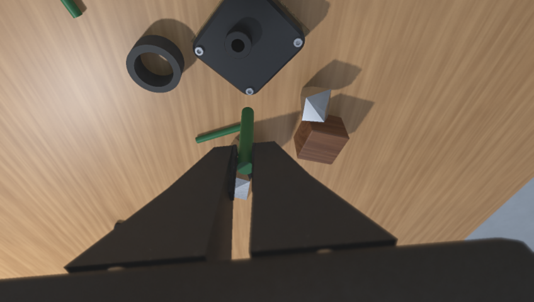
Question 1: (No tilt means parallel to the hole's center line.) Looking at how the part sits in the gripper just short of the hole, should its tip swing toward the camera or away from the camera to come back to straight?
Its tip should swing 6° toward the camera.
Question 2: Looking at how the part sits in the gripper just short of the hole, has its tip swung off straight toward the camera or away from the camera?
Its tip has swung 6° away from the camera.
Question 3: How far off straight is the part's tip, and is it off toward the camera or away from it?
6°, away from the camera
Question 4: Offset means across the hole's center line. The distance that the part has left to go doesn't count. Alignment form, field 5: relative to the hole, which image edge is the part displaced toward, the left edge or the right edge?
Right edge
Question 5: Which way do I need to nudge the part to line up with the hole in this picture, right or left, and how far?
Left, 10.1 mm
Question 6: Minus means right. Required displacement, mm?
10.1 mm
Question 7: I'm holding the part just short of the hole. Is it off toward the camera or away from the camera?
It's off away from the camera.
